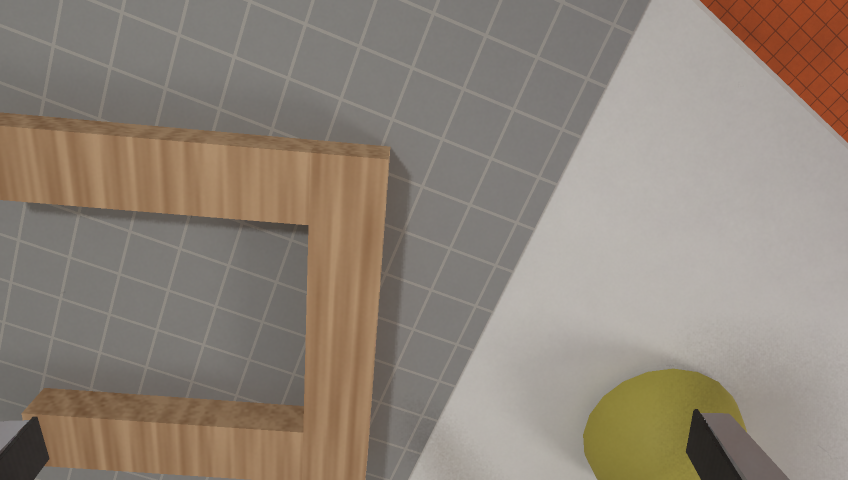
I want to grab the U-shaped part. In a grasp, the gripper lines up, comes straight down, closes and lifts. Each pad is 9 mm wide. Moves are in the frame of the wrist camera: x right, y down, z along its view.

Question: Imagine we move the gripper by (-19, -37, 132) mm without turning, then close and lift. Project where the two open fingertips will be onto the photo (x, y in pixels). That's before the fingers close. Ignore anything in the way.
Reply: (202, 227) and (490, 225)

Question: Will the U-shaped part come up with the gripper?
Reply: Yes

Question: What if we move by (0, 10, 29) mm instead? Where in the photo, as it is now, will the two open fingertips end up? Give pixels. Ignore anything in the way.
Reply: (126, 442) and (632, 436)

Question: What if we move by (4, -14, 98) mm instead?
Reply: (240, 298) and (575, 295)

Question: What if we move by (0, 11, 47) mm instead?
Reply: (160, 424) and (608, 419)
